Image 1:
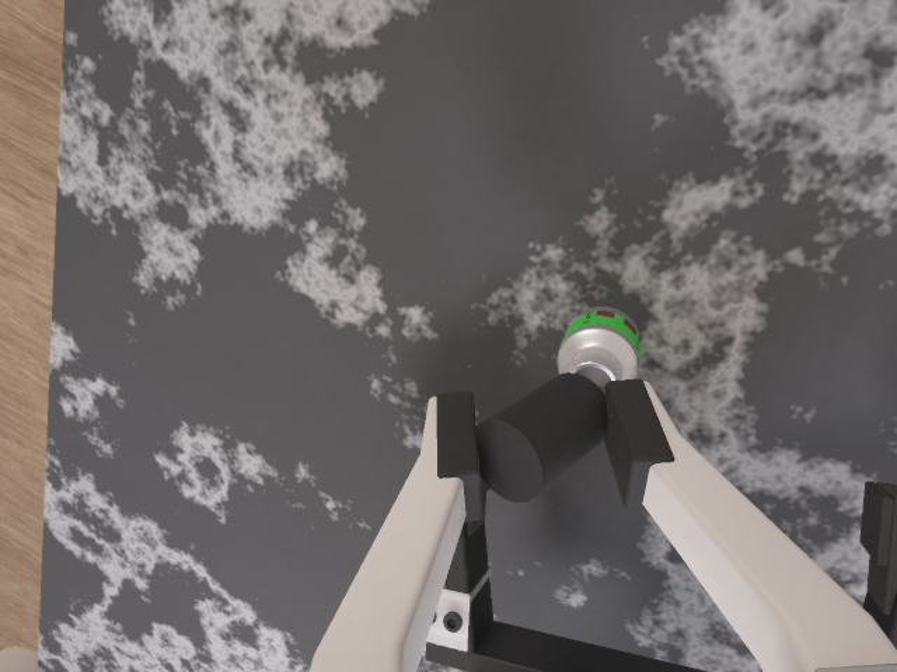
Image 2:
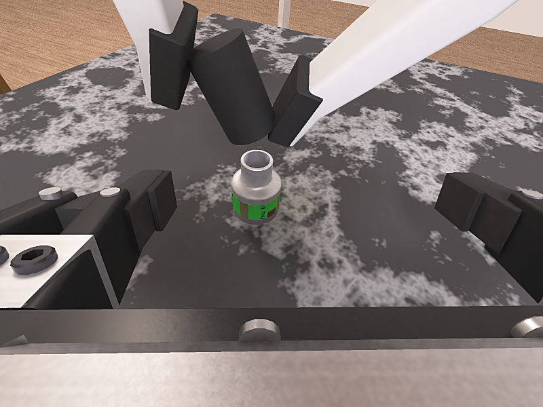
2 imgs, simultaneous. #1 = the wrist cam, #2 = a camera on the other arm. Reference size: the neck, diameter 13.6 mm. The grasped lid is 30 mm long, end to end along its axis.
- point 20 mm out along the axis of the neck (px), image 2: (257, 115)
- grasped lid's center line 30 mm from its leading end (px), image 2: (213, 45)
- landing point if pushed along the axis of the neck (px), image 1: (584, 383)
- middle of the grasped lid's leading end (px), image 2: (252, 129)
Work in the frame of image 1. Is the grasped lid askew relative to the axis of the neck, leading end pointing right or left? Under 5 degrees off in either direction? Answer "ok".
right
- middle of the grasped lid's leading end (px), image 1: (577, 409)
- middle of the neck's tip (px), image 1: (591, 385)
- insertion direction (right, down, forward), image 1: [0.31, -0.39, 0.87]
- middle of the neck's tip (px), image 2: (256, 159)
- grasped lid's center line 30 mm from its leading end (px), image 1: (505, 460)
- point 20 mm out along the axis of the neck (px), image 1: (582, 423)
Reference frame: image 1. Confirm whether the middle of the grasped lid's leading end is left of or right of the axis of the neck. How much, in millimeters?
left, 2 mm
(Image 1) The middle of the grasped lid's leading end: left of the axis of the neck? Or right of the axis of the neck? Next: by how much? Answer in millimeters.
left, 2 mm
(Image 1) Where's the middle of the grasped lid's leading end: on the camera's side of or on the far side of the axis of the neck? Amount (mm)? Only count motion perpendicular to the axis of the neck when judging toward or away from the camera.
0 mm
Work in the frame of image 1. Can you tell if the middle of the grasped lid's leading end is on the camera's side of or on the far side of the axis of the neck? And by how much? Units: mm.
0 mm
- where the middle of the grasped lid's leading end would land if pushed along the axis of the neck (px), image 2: (252, 158)
